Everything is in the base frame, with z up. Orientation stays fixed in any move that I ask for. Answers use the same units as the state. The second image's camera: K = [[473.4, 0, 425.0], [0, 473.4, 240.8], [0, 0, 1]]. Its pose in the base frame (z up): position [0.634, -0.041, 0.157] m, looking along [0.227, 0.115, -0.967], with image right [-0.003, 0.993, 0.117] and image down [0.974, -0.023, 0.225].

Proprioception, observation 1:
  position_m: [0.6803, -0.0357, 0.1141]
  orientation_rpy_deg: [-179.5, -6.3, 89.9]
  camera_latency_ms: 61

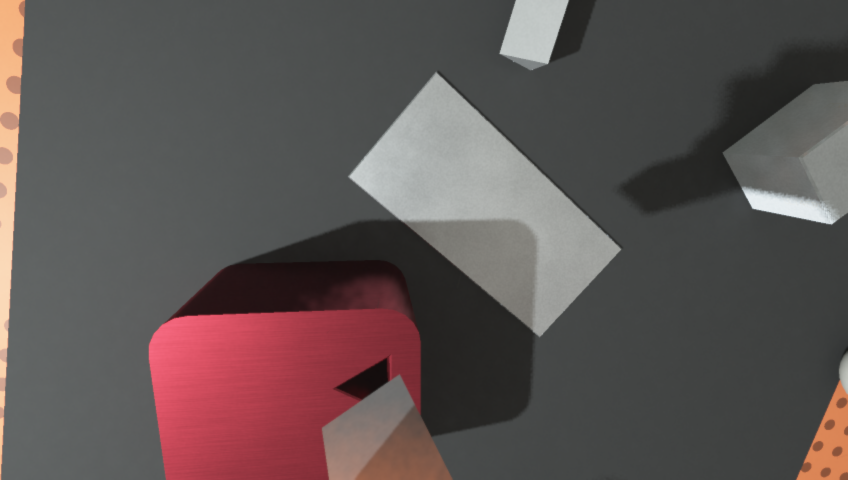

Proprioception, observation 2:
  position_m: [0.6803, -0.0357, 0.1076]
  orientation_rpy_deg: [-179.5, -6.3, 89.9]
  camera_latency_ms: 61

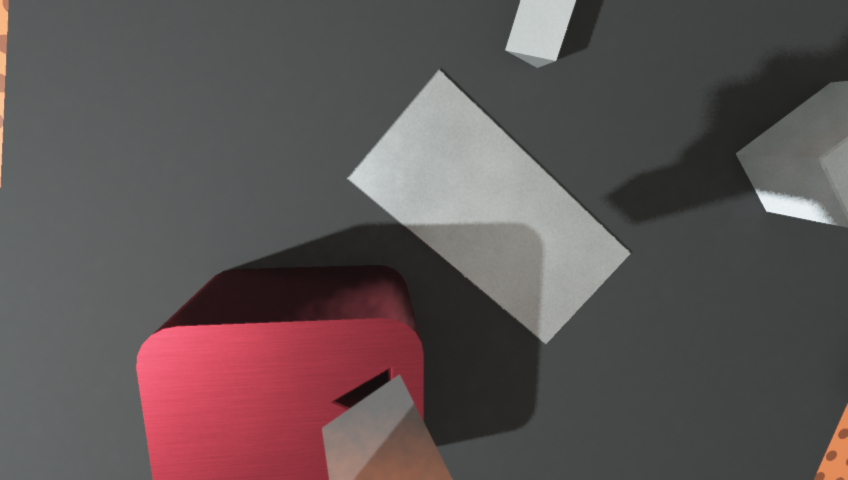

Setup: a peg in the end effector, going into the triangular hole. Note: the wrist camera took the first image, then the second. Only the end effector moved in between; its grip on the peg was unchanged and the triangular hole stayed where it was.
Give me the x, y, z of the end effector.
[0.6803, -0.0357, 0.1076]
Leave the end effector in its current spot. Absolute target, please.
[0.6803, -0.0357, 0.1076]
